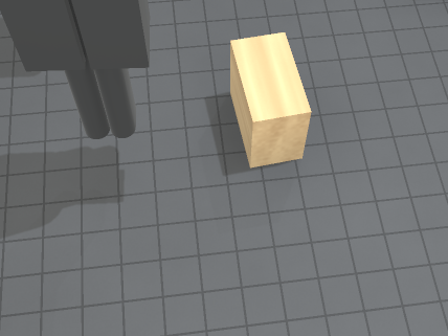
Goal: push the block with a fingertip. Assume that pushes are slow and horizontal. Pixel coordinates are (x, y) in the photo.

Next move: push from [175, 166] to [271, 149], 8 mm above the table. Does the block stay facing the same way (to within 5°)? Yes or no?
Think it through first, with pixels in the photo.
In the photo, it goes mostly right.
The center of mass is at [267, 101]. Projected to the push's height, it's at [265, 115].
The push's line passes below the center of mass.
Pushing right, below the center of mass, turns it counterclockwise.
Answer: No
